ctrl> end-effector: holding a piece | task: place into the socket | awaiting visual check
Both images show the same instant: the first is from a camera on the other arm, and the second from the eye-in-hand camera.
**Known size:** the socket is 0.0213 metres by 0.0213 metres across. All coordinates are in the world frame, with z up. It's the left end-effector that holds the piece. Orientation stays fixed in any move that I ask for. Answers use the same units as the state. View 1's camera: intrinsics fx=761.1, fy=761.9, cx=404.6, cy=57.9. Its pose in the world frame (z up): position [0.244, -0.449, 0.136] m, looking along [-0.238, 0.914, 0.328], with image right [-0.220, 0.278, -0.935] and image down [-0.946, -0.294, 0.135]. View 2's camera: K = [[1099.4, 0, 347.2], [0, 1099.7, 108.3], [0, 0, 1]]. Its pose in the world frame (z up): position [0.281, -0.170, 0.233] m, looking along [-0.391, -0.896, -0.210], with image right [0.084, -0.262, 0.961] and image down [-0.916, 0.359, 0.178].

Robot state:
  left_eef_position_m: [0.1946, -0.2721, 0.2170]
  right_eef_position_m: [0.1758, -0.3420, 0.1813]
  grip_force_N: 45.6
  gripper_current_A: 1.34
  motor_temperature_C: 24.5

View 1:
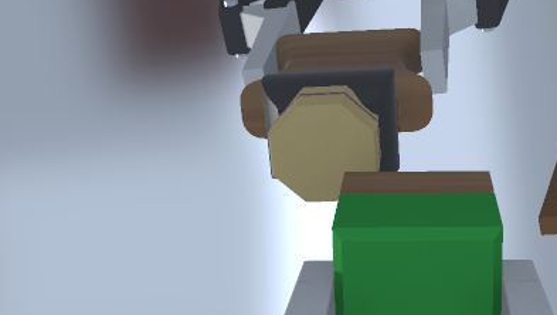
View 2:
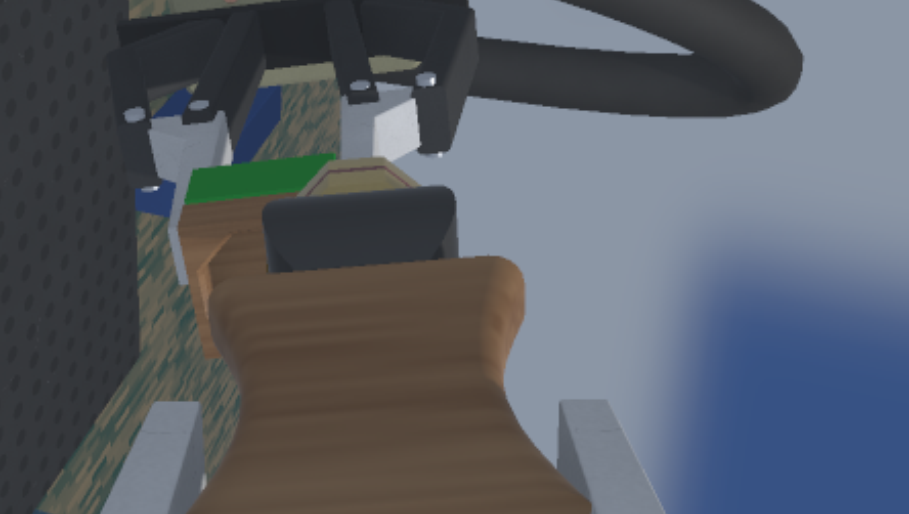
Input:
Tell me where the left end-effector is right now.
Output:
[0.1946, -0.2721, 0.2170]
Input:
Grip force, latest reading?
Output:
45.6 N
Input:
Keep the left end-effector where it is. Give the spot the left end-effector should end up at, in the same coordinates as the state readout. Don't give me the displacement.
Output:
[0.1946, -0.2721, 0.2170]
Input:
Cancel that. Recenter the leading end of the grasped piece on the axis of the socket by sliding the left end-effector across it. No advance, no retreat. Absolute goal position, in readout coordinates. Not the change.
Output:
[0.1762, -0.2682, 0.2032]
